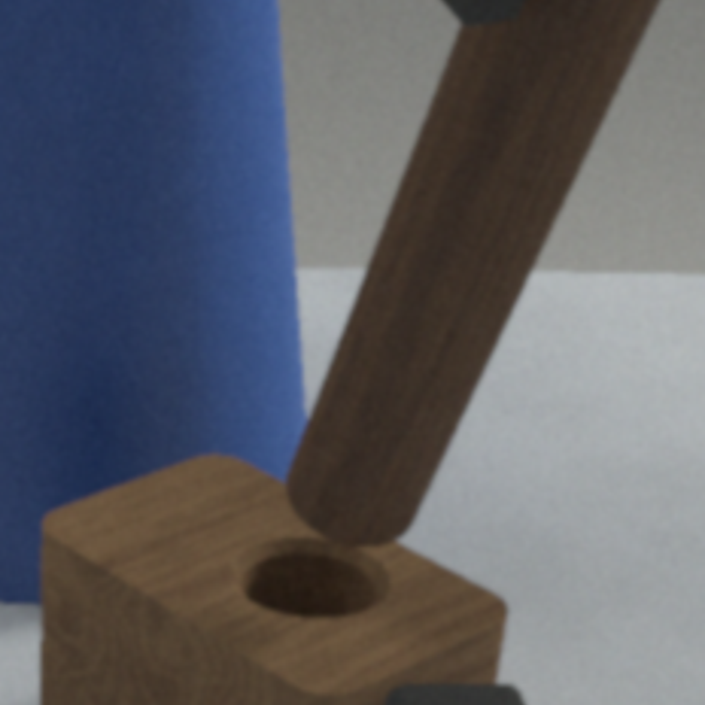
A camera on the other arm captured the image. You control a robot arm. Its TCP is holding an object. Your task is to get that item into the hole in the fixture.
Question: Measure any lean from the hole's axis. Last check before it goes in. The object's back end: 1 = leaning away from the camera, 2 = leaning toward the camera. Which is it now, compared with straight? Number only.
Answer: 2
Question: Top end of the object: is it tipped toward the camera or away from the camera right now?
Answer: toward
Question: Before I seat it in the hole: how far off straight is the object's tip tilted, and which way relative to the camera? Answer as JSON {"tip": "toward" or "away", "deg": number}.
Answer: {"tip": "away", "deg": 18.1}
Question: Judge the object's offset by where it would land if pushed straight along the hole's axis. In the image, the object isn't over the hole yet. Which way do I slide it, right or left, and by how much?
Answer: Left, 4.8 mm
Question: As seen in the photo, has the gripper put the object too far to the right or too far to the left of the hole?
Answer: It has put it too far to the right.
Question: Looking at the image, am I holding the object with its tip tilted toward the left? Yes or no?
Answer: Yes
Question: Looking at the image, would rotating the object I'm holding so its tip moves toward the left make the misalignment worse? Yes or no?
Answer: Yes
